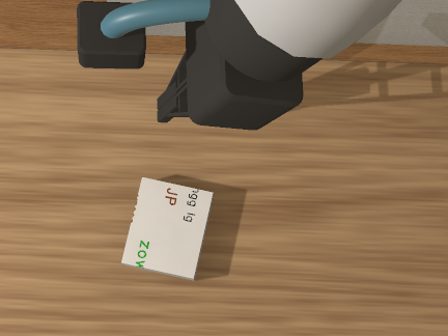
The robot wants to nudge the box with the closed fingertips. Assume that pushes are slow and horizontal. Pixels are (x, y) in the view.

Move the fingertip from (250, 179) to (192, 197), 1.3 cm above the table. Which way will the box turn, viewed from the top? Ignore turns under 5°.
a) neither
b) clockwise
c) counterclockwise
c
